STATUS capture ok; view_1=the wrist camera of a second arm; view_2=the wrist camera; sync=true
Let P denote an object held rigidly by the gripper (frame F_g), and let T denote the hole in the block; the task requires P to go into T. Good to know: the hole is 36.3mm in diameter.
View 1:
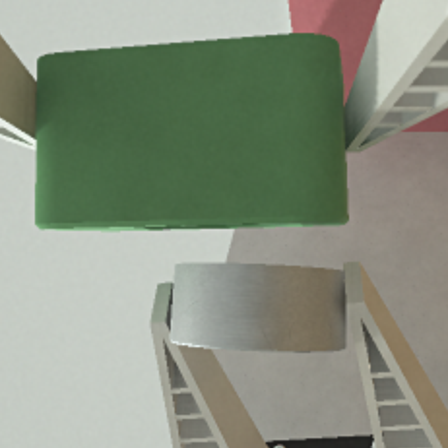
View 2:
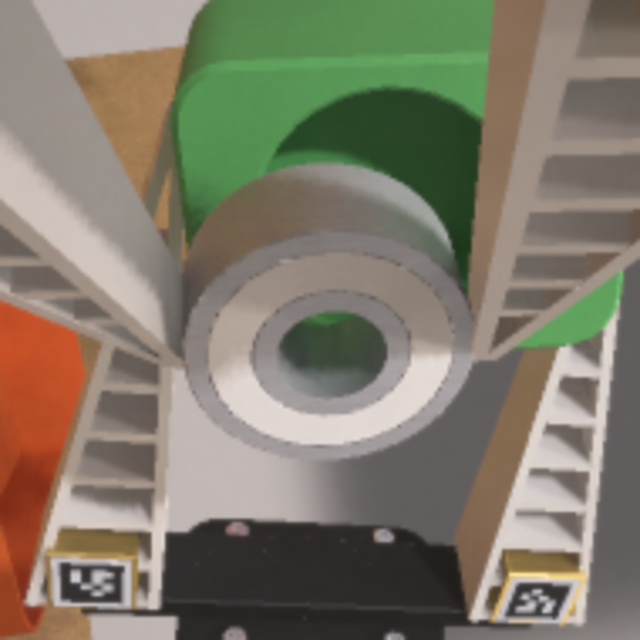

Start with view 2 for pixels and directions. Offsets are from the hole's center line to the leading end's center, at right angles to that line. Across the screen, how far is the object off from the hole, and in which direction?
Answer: 10.1 mm to the left
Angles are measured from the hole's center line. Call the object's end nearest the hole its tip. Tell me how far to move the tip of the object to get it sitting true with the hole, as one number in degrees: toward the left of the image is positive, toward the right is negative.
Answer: -2°
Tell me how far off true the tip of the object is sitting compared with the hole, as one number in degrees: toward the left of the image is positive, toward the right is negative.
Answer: 2°
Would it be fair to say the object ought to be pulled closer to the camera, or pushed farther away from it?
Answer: pulled
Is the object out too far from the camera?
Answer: Yes
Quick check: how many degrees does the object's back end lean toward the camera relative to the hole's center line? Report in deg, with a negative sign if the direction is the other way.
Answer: -6
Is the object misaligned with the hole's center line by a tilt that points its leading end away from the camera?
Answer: no
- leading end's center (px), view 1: [260, 268]
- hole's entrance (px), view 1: [219, 227]
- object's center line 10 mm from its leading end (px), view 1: [258, 317]
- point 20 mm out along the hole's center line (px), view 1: [221, 318]
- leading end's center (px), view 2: [321, 284]
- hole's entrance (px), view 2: [388, 221]
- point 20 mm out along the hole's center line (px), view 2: [401, 292]
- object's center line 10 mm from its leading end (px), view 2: [328, 329]
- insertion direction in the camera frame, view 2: [-0.10, -0.58, 0.81]
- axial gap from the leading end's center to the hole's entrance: 9.1 mm
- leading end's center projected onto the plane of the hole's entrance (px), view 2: [319, 252]
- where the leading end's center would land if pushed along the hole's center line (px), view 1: [259, 225]
